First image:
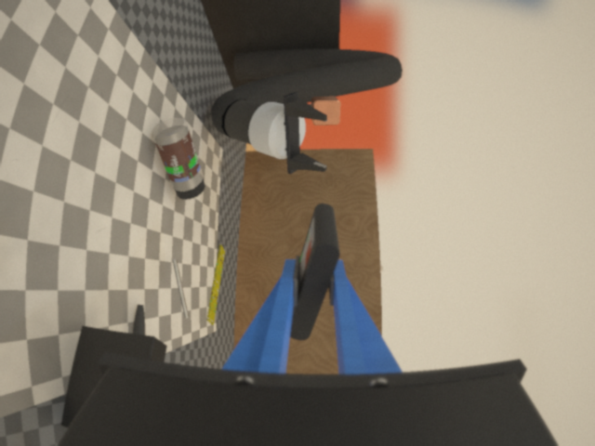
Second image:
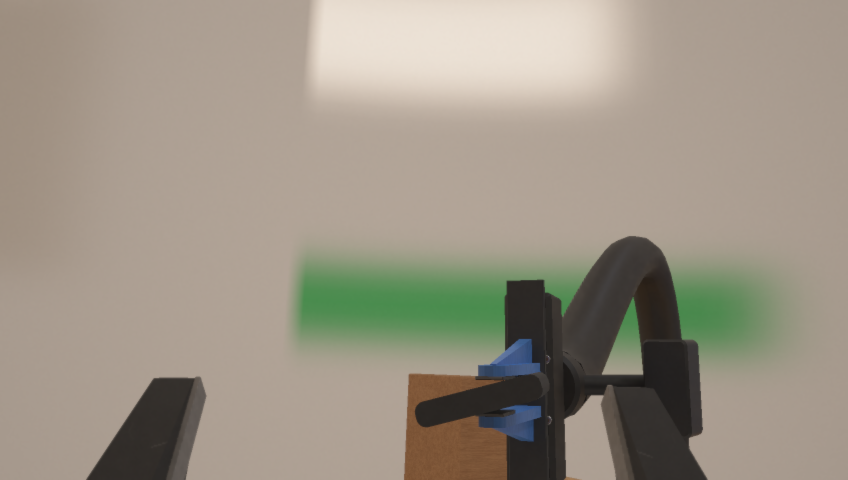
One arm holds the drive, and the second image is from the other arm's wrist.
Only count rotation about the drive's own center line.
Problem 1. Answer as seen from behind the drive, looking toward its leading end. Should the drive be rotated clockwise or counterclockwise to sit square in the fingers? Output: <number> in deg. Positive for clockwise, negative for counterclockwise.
-15

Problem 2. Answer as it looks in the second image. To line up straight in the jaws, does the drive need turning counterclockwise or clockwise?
clockwise
